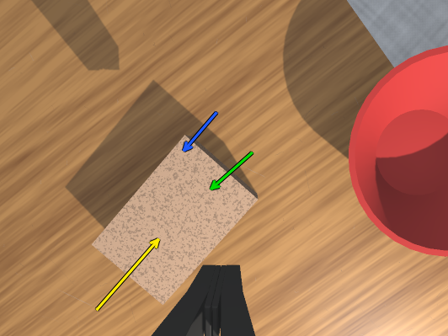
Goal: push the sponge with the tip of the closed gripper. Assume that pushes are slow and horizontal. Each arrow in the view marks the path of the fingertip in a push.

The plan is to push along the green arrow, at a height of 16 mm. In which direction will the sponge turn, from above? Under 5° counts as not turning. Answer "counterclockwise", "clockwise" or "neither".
neither
